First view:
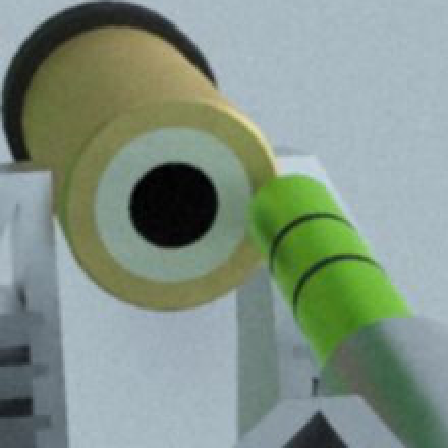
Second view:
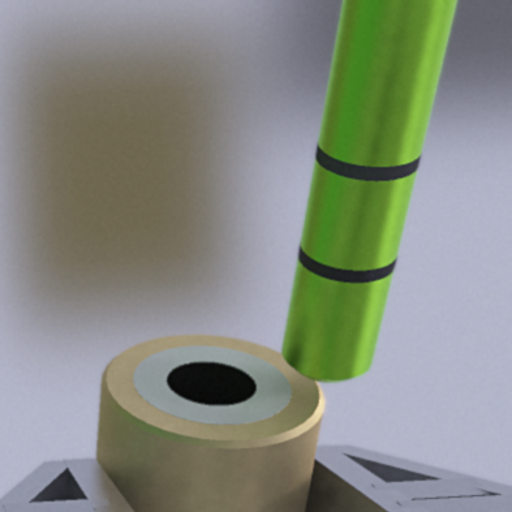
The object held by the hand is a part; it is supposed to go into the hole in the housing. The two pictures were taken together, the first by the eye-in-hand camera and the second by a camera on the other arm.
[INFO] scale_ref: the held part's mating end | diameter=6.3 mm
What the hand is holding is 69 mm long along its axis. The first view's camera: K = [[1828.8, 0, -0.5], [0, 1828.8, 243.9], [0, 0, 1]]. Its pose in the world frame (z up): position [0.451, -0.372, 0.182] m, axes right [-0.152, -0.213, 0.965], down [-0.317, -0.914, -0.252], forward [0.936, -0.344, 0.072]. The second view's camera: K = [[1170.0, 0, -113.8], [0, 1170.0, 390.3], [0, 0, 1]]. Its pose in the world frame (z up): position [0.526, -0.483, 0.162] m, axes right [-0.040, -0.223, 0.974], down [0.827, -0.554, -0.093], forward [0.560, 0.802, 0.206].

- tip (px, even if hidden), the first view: x=288, y=211
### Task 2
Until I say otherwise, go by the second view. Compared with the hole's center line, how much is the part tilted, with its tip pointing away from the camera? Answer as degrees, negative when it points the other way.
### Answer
5
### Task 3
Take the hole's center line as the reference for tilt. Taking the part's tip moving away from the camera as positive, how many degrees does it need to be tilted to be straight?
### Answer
-5°
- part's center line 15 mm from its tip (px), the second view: x=362, y=180
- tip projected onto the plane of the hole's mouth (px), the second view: x=321, y=381
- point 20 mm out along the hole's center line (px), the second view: x=244, y=122
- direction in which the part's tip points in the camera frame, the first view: [-0.06, -0.36, 0.93]
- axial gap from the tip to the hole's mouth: 0.0014 m
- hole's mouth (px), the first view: x=173, y=205
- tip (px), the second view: x=324, y=365
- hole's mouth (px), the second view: x=211, y=383
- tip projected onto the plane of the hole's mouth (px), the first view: x=284, y=207
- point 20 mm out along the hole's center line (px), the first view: x=228, y=286
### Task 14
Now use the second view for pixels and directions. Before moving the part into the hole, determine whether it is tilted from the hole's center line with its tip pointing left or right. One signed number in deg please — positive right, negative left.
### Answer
-1
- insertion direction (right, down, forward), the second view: [0.03, 0.86, 0.52]
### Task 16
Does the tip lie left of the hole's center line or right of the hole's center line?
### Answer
right
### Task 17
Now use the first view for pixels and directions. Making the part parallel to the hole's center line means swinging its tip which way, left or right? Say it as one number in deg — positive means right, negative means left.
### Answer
-1
